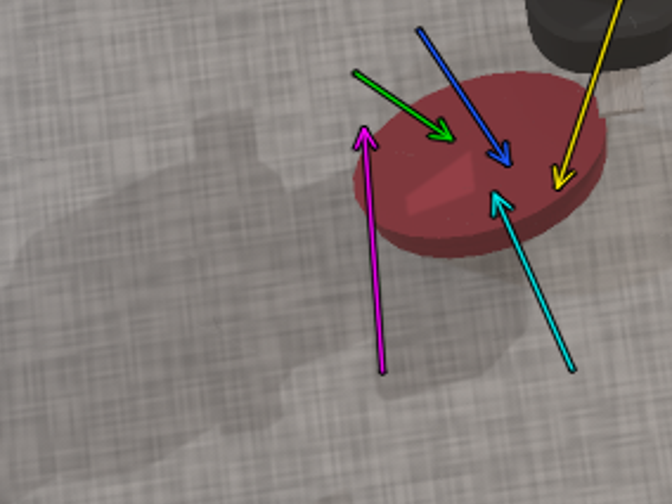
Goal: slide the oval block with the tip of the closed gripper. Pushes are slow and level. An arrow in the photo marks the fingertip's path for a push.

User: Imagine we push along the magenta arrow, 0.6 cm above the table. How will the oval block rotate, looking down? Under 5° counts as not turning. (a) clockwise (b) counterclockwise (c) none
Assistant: a
